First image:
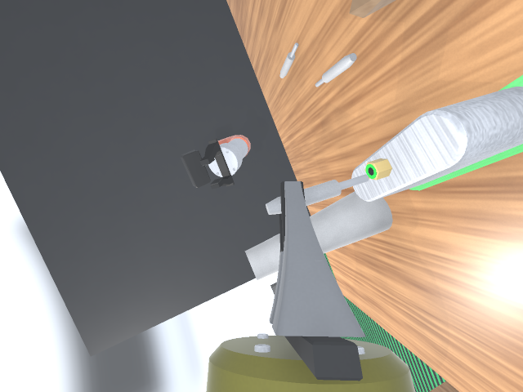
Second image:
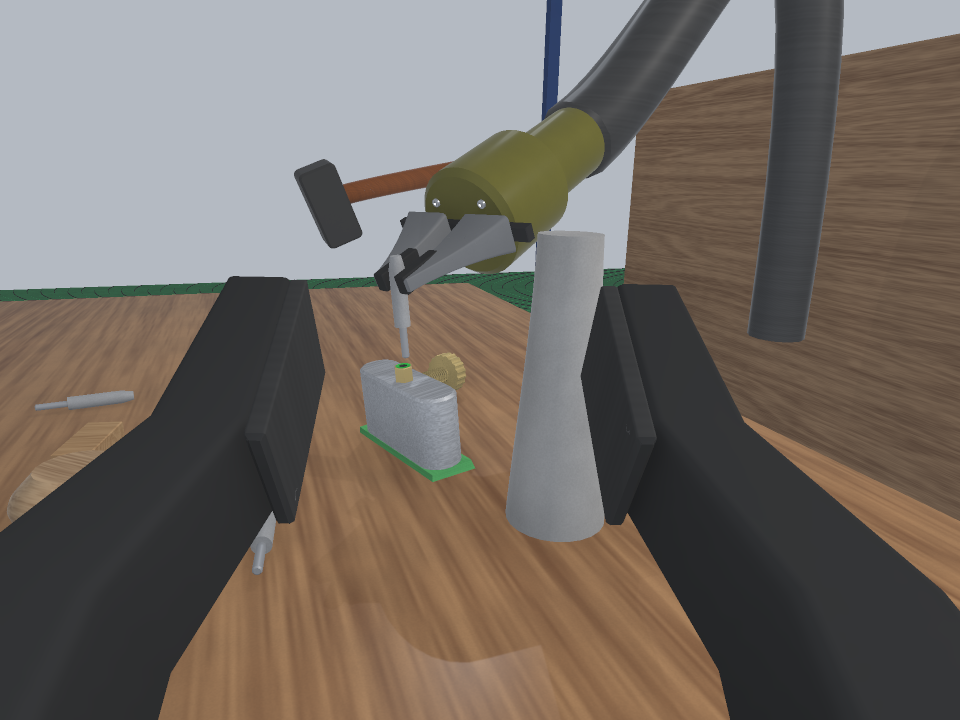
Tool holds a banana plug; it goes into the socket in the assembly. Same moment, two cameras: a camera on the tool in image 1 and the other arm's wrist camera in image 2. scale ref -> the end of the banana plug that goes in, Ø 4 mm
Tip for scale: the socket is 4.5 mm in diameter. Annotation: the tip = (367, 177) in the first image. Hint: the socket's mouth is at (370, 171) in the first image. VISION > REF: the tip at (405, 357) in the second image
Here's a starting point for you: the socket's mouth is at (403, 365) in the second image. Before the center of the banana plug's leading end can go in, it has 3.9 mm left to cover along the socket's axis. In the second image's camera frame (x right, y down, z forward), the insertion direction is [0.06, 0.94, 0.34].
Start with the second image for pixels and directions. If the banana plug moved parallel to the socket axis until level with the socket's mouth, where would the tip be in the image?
(406, 364)
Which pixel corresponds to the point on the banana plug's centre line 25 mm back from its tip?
(401, 313)
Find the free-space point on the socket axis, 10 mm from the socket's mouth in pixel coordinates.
(401, 348)
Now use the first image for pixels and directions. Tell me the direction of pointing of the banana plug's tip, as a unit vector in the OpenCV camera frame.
[0.95, -0.29, 0.11]
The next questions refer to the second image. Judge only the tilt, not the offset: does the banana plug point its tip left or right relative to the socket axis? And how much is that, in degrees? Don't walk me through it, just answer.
0.0 degrees
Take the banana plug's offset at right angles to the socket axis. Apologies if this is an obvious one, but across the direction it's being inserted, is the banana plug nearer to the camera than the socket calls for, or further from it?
further
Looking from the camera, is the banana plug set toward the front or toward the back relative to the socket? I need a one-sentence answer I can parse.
It is set toward the back.
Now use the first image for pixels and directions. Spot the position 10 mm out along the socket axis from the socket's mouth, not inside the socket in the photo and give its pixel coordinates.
(354, 176)
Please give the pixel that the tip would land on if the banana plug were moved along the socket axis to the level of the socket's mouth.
(373, 175)
